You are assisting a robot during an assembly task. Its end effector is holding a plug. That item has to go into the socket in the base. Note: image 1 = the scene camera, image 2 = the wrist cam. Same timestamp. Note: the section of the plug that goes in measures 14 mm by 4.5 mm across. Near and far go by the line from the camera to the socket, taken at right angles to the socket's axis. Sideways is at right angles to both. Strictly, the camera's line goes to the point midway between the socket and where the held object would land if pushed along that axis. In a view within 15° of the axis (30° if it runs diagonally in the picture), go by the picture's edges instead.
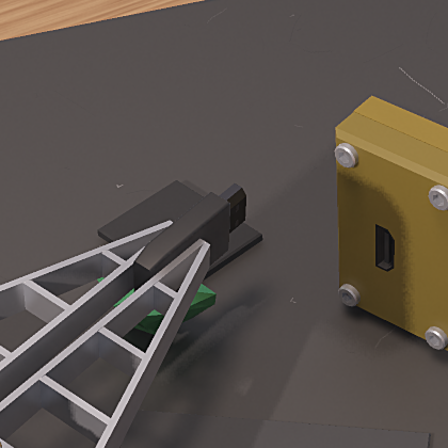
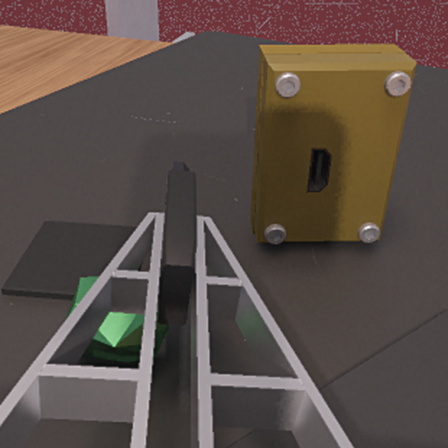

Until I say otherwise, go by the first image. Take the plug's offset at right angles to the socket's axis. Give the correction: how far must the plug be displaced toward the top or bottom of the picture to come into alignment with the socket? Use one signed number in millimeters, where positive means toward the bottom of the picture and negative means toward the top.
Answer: +36.8 mm

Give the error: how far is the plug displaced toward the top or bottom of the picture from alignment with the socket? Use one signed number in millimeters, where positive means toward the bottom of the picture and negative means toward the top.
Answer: -36.8 mm

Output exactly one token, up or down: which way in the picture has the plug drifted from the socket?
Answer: up

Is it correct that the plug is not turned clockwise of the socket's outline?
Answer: No

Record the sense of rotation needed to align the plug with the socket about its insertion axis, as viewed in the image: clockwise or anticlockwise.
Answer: anticlockwise

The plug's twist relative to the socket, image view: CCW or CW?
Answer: CW

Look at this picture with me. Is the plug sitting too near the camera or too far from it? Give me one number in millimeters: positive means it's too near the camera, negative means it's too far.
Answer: -22.1 mm
